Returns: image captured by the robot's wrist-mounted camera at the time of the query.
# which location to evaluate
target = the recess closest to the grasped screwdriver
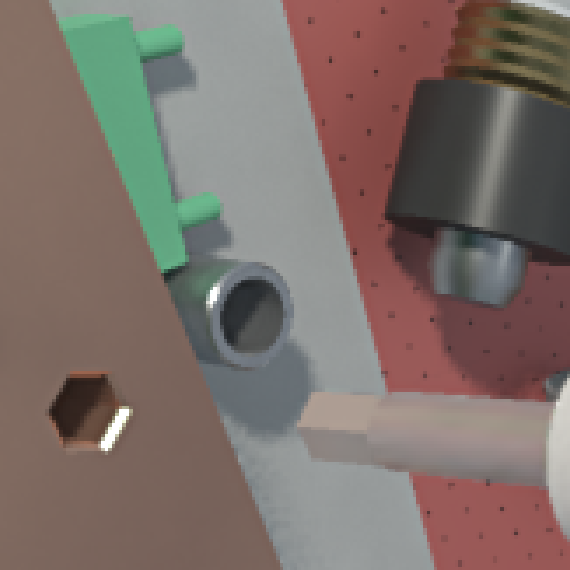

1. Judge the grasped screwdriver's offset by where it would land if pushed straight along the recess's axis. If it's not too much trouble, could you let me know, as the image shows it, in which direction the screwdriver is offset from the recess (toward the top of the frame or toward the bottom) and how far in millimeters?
Toward the top of the frame, 4 mm
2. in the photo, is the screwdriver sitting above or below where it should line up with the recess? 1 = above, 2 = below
1
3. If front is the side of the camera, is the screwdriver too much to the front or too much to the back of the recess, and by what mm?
Too much to the back, 4 mm.
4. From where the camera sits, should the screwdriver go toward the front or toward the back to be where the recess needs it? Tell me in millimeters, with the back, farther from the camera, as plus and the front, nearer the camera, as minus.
-4 mm
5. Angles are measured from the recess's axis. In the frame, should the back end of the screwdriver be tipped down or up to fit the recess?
down
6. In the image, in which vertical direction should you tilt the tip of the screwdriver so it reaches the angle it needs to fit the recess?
Up
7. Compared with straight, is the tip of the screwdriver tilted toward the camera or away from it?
The tip is tilted 4° away from the camera.
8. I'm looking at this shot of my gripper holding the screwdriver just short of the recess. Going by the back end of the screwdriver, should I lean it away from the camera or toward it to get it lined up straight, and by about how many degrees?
Away from the camera, 4°
